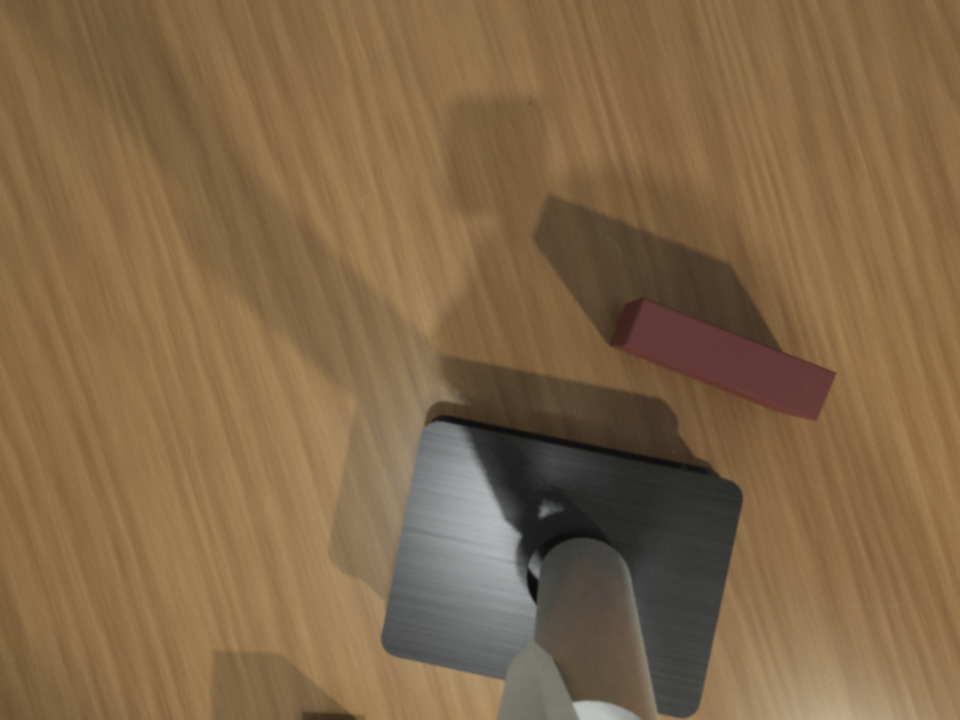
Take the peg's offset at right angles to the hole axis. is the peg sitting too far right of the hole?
yes

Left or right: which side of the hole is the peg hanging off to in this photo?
right

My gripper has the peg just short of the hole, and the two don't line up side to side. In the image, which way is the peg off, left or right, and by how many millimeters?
Right, 3.6 mm

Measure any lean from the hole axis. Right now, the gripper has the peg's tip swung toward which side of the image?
Right

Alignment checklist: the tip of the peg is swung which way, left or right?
right

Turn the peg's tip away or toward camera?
away

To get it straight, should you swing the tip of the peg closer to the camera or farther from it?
farther
